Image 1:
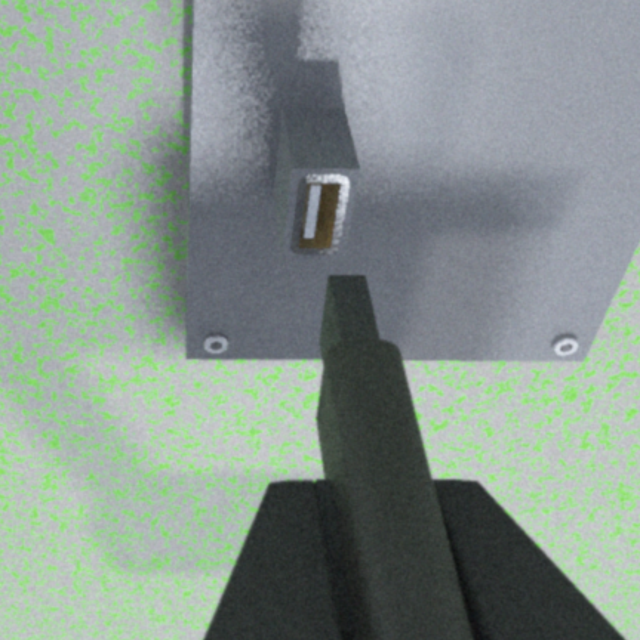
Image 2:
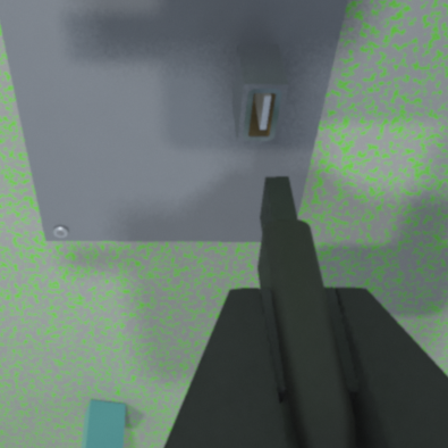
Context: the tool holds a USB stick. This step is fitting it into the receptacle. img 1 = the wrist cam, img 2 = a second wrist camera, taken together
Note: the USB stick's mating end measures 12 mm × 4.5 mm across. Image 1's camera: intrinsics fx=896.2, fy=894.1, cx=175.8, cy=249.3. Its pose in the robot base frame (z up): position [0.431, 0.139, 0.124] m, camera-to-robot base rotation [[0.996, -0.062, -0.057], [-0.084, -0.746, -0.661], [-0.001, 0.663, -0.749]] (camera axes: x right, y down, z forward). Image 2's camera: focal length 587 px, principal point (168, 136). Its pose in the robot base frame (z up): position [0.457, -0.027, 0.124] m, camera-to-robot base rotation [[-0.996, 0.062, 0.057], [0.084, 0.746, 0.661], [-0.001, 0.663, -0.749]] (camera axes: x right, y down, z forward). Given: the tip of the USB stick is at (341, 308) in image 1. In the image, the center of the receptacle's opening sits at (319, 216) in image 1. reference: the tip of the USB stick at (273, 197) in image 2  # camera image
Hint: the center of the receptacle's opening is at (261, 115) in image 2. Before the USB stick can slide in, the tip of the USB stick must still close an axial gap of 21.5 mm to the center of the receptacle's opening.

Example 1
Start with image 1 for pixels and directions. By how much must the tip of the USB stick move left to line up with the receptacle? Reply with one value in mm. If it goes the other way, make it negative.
1
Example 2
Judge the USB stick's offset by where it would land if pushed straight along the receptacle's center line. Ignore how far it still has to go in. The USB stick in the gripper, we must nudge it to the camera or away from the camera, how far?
Away from the camera, 3 mm.
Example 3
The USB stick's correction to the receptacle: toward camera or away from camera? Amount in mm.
Away from camera, 3 mm.
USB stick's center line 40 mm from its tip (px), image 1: (402, 626)
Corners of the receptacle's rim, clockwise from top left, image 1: (307, 181), (341, 182), (330, 248), (298, 248)
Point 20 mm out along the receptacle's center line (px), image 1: (338, 316)
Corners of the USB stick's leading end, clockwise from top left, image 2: (265, 175), (289, 175), (281, 217), (259, 217)
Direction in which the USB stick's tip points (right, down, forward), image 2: [0.00, -0.66, 0.75]
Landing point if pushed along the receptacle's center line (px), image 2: (260, 125)
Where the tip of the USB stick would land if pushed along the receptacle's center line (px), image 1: (320, 200)
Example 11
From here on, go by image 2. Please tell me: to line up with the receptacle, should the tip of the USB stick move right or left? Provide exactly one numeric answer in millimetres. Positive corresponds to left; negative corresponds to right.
-1
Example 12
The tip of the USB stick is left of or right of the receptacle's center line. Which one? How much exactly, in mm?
Left, 1 mm
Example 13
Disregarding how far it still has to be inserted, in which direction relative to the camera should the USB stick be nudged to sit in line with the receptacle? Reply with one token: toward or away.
toward
